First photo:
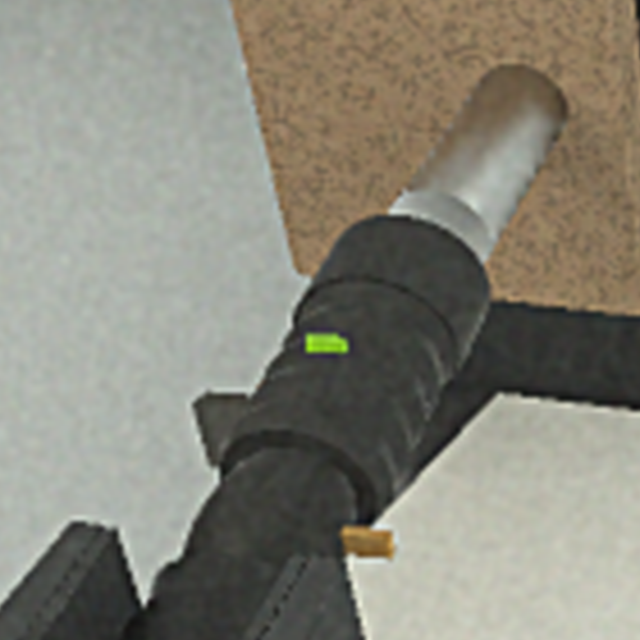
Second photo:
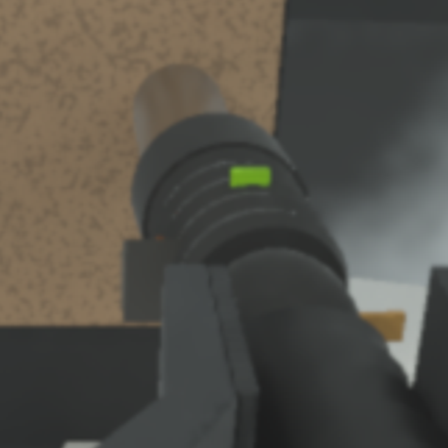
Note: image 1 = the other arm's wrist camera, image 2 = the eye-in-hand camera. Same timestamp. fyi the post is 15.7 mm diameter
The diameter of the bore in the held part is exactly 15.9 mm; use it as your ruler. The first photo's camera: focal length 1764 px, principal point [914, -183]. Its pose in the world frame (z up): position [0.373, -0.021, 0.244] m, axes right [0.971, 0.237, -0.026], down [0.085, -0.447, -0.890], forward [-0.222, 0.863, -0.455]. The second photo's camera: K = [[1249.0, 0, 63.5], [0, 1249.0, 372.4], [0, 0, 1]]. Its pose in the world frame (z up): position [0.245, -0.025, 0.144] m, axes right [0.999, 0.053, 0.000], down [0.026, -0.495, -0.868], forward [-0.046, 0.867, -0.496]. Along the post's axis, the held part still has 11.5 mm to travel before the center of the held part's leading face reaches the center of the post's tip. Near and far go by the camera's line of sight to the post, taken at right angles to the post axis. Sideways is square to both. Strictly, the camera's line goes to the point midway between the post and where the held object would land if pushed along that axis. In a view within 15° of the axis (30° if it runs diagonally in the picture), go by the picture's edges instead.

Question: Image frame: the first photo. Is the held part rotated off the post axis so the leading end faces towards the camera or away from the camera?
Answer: away

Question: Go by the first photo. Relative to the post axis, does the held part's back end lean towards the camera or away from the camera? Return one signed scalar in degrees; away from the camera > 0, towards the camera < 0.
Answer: -3
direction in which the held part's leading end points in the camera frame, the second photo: [-0.08, -0.49, 0.87]
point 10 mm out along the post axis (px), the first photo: [409, 279]
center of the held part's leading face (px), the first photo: [410, 278]

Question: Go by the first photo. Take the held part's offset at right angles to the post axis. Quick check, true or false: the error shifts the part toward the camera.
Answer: True

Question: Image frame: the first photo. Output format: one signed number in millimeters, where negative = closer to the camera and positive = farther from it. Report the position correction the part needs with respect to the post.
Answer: 2.1
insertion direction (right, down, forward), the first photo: [0.18, -0.45, 0.87]
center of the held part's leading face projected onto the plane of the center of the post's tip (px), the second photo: [202, 161]
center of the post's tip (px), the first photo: [439, 232]
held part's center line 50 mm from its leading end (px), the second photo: [290, 355]
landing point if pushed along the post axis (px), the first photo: [445, 224]
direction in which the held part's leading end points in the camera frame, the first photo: [0.11, -0.45, 0.89]

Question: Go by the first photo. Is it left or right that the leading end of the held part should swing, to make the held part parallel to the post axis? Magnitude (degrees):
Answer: right, 3 degrees
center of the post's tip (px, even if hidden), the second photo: [194, 172]
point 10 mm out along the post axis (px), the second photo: [200, 196]
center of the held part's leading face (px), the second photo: [209, 189]
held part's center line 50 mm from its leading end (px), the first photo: [251, 578]
